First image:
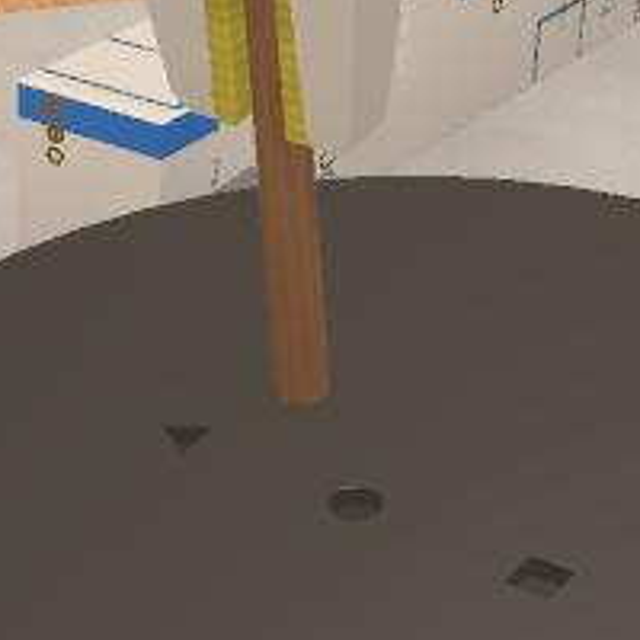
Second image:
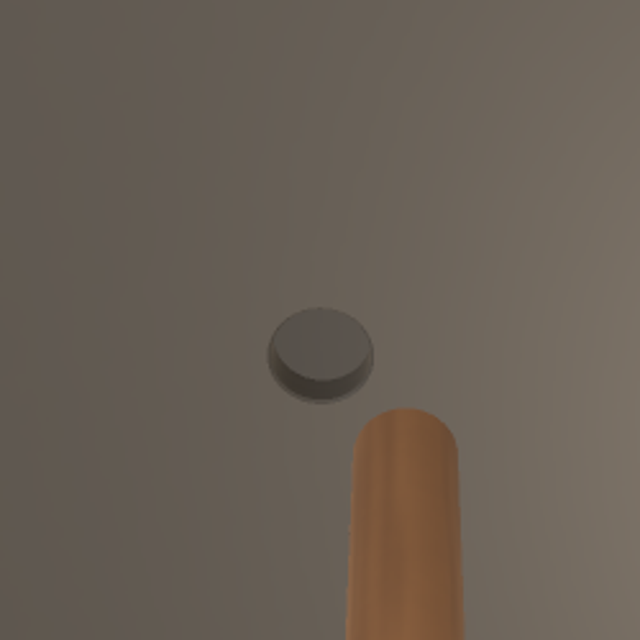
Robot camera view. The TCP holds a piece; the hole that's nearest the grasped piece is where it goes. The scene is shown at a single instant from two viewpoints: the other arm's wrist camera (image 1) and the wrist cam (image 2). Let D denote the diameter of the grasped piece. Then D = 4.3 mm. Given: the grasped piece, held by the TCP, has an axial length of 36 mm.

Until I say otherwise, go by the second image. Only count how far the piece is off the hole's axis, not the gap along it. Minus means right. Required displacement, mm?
3.8 mm
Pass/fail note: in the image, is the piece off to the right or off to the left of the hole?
Off to the right
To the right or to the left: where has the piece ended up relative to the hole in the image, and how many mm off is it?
To the right, 3.8 mm
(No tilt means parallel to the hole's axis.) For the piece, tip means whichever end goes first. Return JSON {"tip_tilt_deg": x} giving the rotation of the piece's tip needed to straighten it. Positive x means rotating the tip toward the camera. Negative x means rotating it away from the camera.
{"tip_tilt_deg": 2}
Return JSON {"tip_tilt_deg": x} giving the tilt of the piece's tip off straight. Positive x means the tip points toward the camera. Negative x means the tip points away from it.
{"tip_tilt_deg": -2}
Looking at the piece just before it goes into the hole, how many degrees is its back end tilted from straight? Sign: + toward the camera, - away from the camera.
+2°
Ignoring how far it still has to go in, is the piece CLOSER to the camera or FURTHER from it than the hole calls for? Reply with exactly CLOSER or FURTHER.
CLOSER
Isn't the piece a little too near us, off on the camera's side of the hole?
Yes
